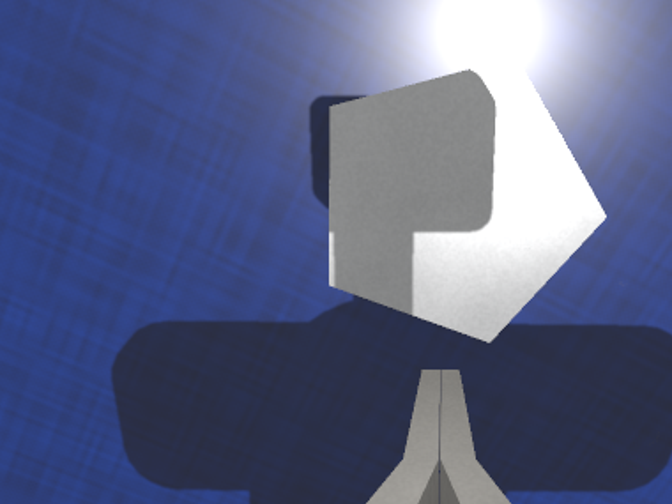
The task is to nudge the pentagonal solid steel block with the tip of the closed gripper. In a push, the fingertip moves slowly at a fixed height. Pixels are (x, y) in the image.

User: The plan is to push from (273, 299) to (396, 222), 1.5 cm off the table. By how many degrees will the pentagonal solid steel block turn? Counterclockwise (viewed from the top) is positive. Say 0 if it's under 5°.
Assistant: 0
